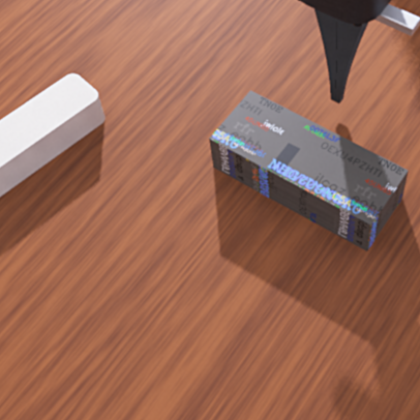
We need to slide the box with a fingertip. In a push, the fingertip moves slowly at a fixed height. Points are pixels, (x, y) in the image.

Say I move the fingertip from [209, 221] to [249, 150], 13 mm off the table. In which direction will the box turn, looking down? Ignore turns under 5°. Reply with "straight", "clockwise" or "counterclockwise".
clockwise

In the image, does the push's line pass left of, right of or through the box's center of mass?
Left of it

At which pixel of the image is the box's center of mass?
[307, 168]

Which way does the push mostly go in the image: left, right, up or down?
up
